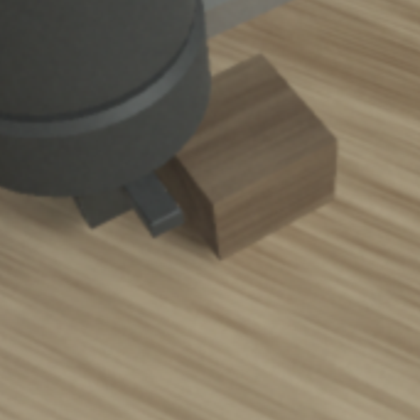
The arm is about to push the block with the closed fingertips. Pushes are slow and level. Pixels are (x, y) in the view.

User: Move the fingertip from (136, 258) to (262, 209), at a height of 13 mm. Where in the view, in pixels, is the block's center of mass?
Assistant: (240, 156)

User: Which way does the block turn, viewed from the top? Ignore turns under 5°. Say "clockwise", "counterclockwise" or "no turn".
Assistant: counterclockwise
